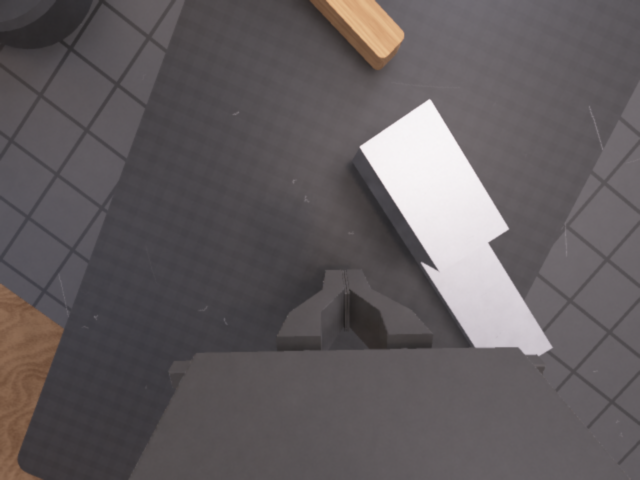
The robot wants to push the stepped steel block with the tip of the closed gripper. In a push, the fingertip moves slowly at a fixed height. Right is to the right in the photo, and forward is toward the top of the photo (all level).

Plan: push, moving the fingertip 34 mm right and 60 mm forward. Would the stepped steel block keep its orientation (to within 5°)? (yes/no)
no

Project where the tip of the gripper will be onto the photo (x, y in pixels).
(409, 175)

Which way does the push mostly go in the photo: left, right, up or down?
up

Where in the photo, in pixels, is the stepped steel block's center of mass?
(437, 221)

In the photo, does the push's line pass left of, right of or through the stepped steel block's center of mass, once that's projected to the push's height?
Left of it
